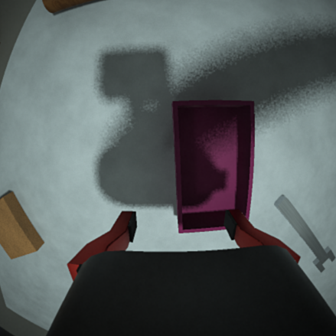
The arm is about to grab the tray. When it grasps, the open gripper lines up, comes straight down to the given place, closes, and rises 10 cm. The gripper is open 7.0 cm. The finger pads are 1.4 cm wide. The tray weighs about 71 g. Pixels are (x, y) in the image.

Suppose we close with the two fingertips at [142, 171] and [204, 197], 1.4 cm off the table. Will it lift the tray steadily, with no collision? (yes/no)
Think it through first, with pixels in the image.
Way in: clear.
The fingers overlap it by 2.3 cm from their tips.
Width at the pads: 1.0 cm
Once gripped, the pads press on it head-on.
Weight: about 71 g
Center of mass: [211, 165], 4.0 cm horizontally from the middle of where it's gripped
The pads can hold that.
Answer: yes
